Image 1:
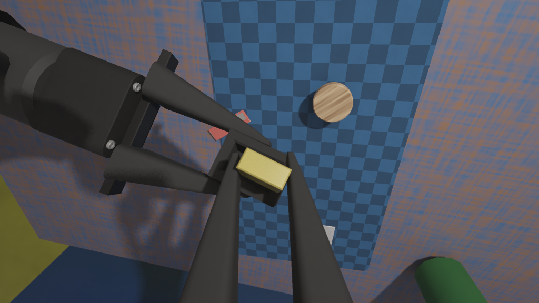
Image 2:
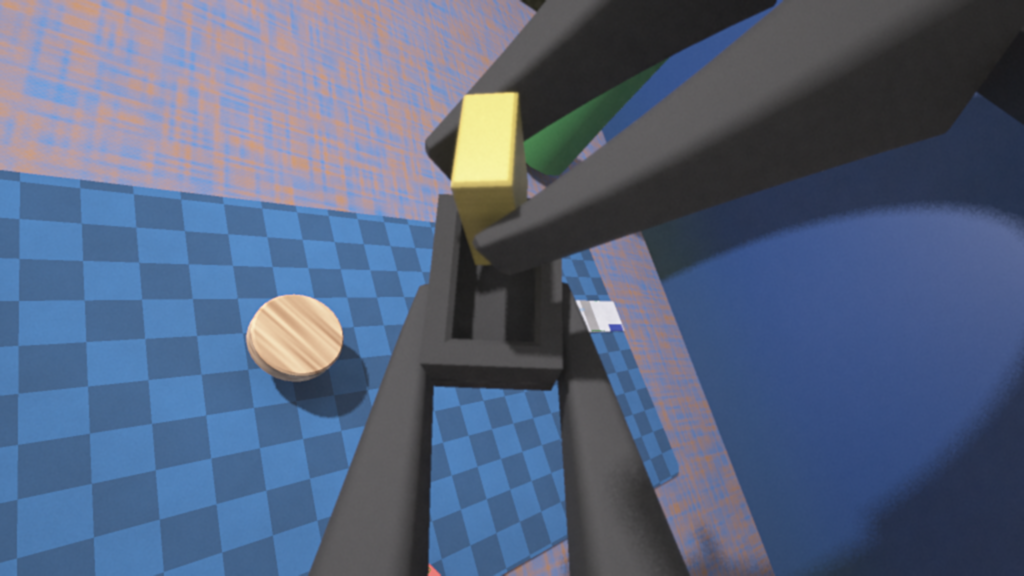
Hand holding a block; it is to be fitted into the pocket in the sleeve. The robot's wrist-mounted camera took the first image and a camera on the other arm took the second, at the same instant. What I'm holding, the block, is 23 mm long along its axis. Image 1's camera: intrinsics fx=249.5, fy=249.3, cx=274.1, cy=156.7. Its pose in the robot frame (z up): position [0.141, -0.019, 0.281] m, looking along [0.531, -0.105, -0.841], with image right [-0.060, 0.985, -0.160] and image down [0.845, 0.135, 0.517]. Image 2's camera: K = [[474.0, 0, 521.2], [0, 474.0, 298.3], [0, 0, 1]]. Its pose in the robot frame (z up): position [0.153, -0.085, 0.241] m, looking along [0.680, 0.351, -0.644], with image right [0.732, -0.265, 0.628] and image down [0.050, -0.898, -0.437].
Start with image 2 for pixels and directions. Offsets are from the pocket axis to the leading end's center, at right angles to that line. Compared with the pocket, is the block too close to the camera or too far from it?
Too far

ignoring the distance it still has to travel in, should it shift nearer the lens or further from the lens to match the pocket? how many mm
nearer the lens, 8.4 mm

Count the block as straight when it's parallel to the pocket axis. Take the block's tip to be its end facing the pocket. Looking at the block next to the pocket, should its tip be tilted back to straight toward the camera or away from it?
Its tip should be tilted back away from the camera.

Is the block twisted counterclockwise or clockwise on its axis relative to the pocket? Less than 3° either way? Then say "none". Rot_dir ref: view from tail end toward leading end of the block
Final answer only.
none

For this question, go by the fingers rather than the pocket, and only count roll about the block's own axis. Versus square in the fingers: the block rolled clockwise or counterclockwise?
clockwise

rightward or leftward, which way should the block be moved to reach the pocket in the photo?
leftward

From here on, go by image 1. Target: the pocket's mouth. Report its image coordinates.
(251,166)

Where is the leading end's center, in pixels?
(263,175)

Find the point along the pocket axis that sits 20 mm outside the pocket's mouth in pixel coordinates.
(242,163)

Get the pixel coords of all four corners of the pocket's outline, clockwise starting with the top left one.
(234,141), (281,163), (268,193), (220,170)

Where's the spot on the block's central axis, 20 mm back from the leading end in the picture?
(264,169)

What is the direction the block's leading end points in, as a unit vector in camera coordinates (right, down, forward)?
[-0.07, 0.19, 0.98]

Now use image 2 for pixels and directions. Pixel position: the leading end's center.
(503,223)

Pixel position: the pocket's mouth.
(496,275)

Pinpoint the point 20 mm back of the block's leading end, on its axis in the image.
(488,149)

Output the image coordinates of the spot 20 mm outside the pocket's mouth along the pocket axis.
(494,225)

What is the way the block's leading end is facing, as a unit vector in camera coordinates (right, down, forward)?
[0.09, 0.48, 0.88]

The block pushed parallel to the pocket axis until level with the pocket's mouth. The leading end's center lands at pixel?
(503,239)

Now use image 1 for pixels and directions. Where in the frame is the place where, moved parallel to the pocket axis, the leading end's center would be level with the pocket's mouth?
(264,175)
